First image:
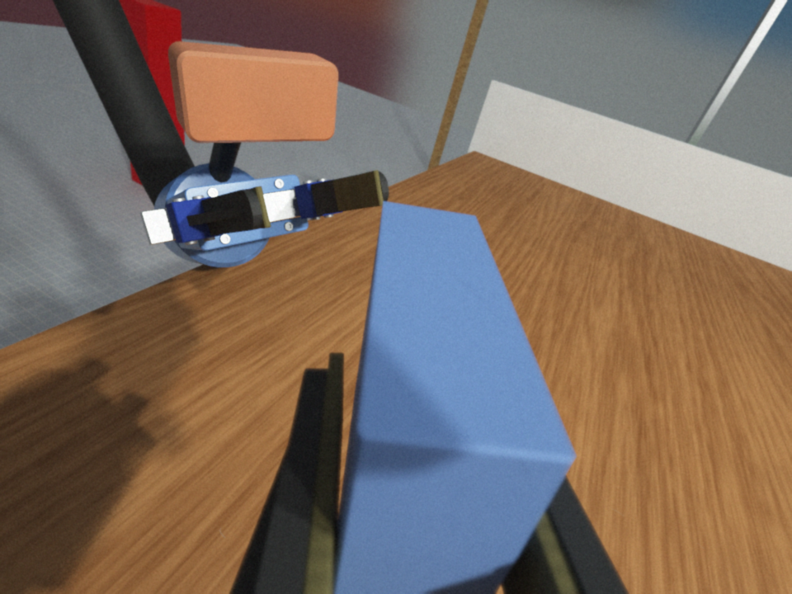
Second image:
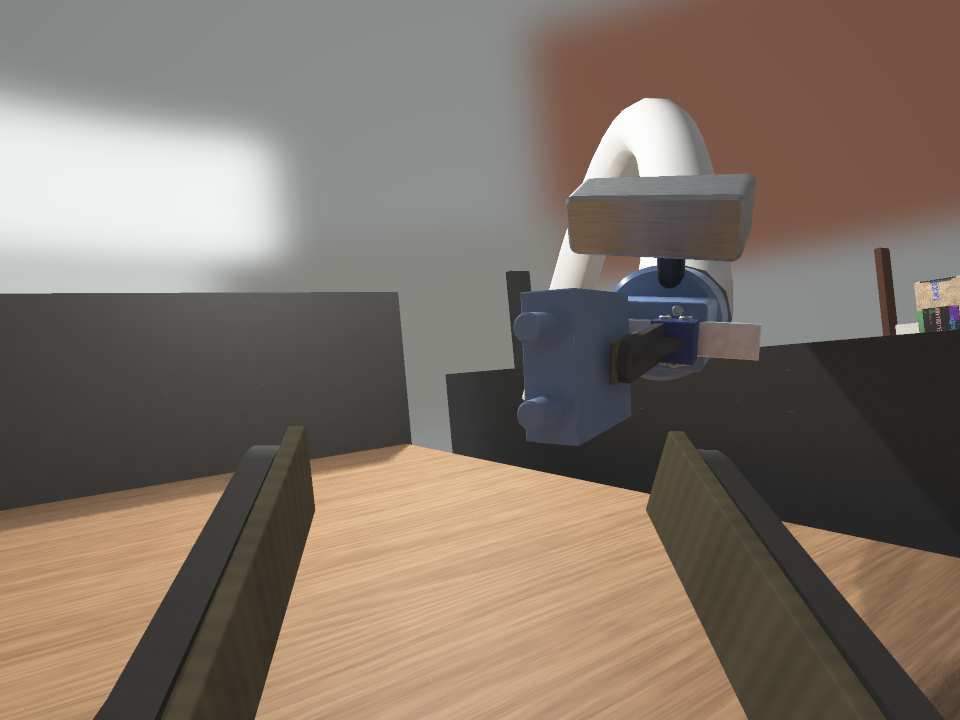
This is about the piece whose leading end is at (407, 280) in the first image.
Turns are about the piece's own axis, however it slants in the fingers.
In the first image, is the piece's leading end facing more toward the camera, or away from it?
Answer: away

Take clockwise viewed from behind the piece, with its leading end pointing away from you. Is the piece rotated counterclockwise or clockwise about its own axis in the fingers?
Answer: clockwise

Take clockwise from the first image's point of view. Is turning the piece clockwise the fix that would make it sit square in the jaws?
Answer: no

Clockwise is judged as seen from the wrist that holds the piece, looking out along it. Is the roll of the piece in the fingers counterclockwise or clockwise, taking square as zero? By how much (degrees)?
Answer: clockwise, 5 degrees
